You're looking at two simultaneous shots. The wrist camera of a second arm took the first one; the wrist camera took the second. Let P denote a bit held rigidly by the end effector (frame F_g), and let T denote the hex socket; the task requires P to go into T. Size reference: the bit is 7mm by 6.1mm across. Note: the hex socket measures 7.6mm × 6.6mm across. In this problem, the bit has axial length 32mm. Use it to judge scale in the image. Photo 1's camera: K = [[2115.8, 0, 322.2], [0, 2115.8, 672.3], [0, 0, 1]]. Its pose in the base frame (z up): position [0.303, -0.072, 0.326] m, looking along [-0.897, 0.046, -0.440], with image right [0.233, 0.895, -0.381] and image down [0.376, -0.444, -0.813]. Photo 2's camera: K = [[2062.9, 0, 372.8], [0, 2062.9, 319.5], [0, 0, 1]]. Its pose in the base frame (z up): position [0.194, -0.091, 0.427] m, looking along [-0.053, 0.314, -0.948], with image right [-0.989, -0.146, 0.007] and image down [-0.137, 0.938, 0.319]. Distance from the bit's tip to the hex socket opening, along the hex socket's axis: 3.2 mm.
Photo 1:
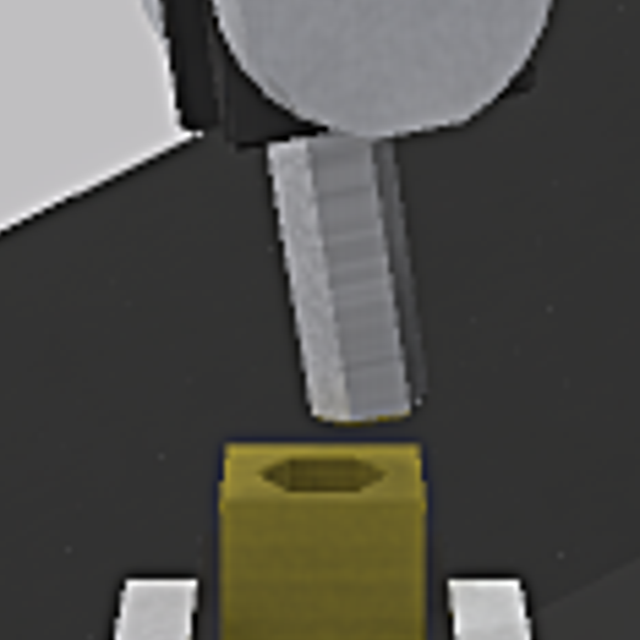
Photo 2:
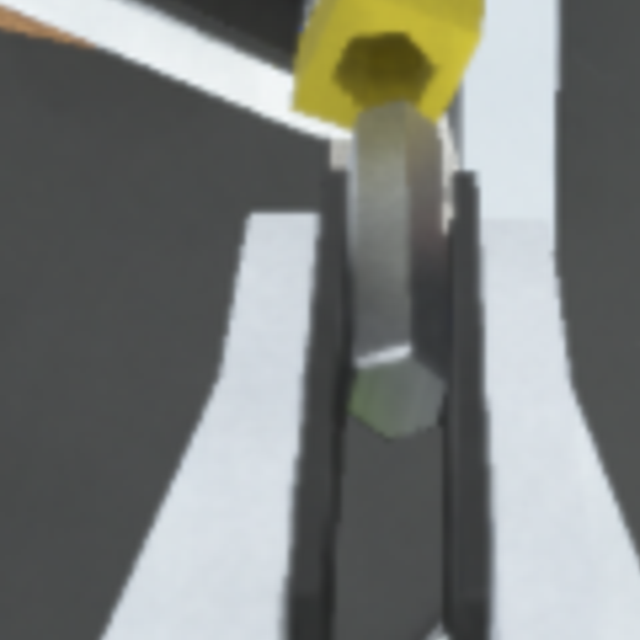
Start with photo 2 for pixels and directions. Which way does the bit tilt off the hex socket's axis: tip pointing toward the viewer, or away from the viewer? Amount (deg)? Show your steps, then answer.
Tip at [394, 139]
30 mm back along its center line: [397, 373]
If it were straight, that would be at [367, 430]
The difference has a component of 54.9 px toward the viewer
At about 12.04 px/mm, that's 54.9 / 12.04 = 4.6 mm
Its tail end leans asin(4.6 / 30) = 9° that way, so its tip points away from the viewer
Final answer: 9° away
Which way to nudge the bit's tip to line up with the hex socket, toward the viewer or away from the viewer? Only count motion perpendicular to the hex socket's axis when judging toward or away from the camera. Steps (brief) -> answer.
Photo 2: tip at [394, 139], hex socket at [384, 74]
Photo 1: tip at [371, 410], hex socket at [322, 472]
Let g be the gap along the axis, d the offset away from photo 2's camera, and s the offset to the right in photo 2
s ≈ 1.1 mm
In photo 2 it looks 4.6 mm out along the axis: 0.57 g + 0.82 d - 0.01 s = 4.6
In photo 1 it looks 3.7 mm out along the axis: 0.95 g + 0.09 d + 0.29 s = 3.7
Solving: g = 3.2 mm, d = 3.4 mm
Final answer: Toward
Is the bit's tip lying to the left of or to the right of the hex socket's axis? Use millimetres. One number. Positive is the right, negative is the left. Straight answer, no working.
1.1
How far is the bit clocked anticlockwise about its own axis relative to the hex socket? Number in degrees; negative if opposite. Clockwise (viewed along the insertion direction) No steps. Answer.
10
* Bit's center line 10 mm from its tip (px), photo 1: [345, 242]
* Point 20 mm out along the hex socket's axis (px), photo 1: [322, 124]
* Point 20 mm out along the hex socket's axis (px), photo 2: [366, 249]
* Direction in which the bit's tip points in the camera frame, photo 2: [0.00, -0.54, 0.84]
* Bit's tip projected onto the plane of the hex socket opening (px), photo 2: [396, 113]
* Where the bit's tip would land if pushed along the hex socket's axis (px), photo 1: [371, 461]
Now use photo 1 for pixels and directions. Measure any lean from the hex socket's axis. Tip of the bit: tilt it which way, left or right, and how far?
9° to the left
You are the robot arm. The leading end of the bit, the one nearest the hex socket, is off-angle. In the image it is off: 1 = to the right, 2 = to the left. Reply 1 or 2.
1
